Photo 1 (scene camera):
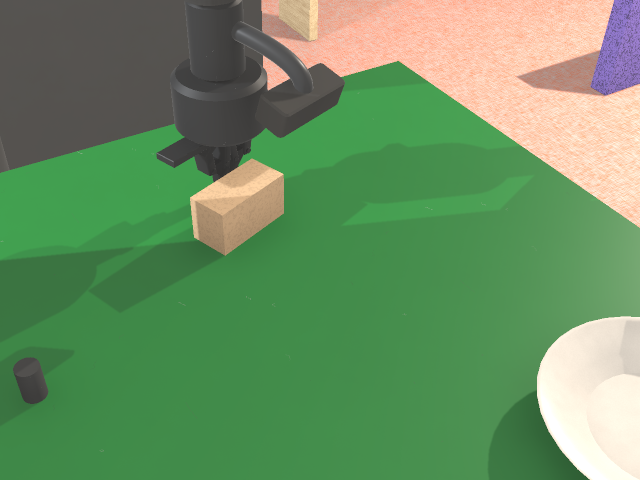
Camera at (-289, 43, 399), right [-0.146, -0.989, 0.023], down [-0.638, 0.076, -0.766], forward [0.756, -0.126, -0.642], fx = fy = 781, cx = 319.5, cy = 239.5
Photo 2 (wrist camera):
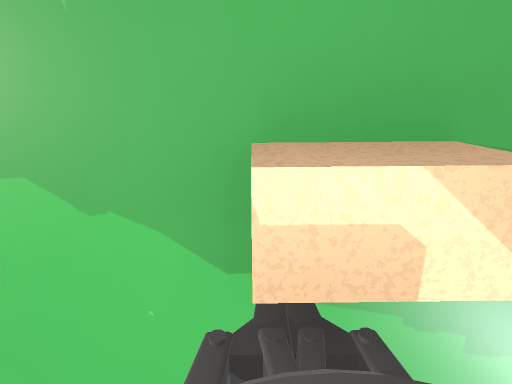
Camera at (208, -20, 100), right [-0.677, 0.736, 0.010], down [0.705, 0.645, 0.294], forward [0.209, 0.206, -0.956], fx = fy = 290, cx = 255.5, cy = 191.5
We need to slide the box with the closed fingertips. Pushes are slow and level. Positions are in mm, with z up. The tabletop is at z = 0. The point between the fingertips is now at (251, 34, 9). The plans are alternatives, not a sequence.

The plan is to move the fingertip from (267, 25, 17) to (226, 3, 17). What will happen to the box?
It slides, and turns clockwise by about 30° (seen from above).

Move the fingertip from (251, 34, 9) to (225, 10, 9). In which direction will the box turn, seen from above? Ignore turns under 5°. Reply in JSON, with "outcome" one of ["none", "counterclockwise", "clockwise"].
{"outcome": "clockwise"}
